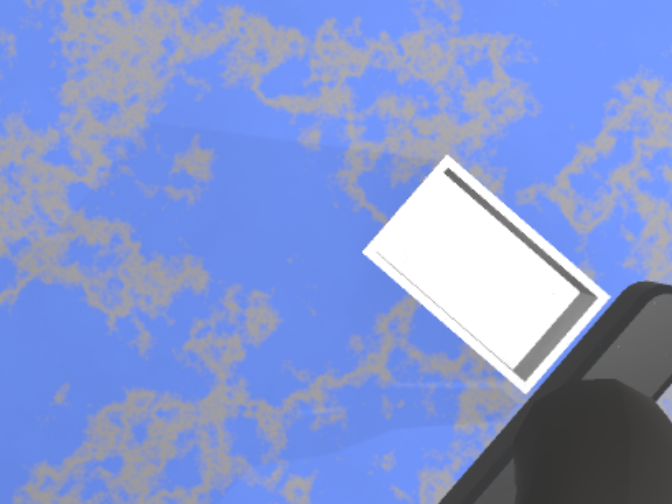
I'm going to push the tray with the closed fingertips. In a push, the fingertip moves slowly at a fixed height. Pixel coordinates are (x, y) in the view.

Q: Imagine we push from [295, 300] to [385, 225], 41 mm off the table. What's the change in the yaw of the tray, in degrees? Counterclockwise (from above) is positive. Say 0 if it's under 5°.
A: -16
